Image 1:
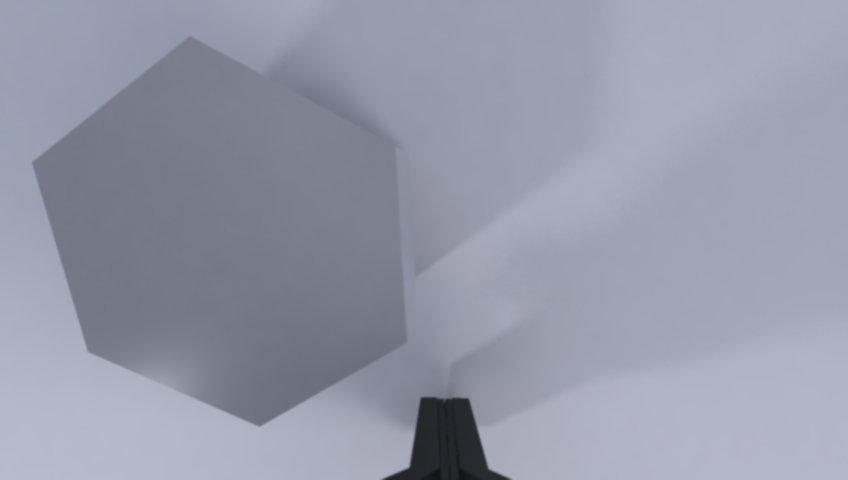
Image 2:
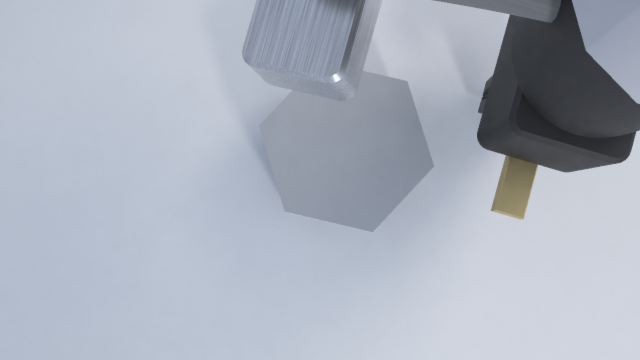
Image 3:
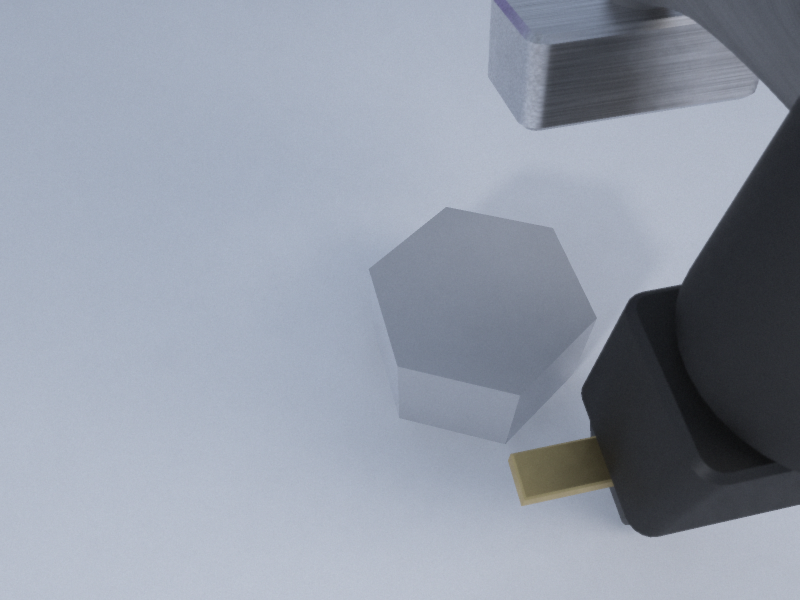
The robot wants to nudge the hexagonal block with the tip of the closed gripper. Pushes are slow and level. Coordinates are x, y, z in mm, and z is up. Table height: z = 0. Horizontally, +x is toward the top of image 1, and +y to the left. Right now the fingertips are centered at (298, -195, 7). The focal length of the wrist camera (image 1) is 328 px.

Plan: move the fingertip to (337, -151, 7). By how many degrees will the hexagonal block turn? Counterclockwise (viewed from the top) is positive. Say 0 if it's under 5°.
-33
